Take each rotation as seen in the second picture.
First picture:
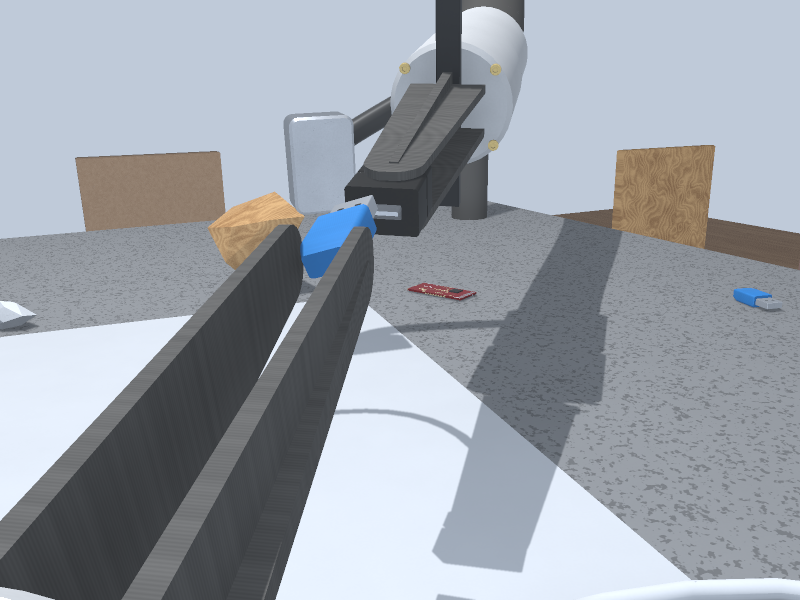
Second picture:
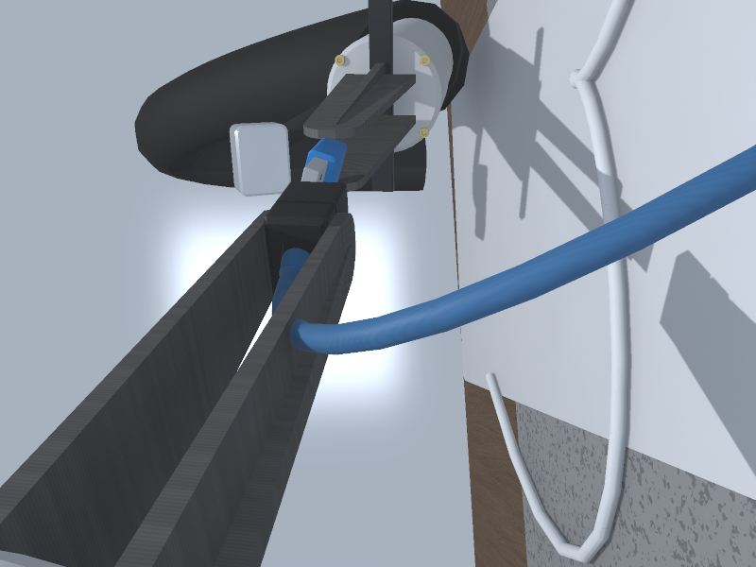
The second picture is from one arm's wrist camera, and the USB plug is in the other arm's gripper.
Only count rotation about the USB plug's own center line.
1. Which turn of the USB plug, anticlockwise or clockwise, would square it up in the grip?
anticlockwise

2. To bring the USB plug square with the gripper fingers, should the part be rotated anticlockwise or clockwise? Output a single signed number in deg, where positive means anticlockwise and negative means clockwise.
17

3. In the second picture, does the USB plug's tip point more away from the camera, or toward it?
toward
